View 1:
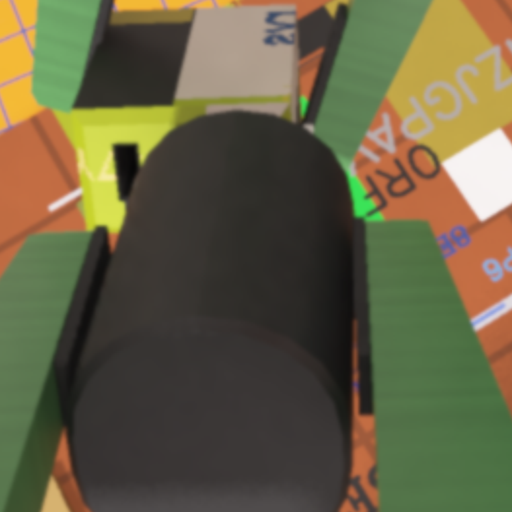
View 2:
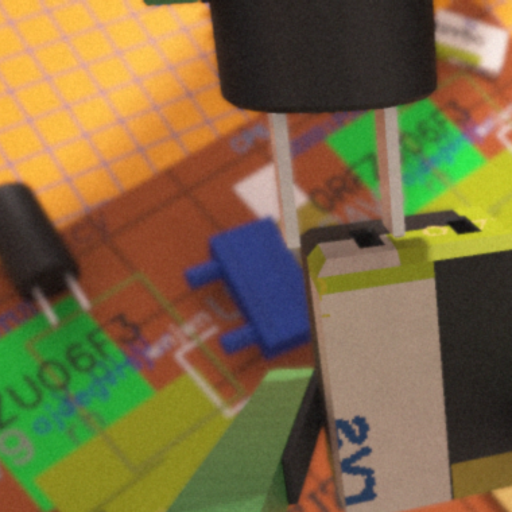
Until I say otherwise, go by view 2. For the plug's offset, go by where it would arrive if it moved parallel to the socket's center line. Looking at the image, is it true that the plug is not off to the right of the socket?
Yes

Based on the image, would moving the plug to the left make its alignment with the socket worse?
Yes

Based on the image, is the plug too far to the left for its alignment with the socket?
Yes

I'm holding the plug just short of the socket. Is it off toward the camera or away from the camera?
It's off toward the camera.
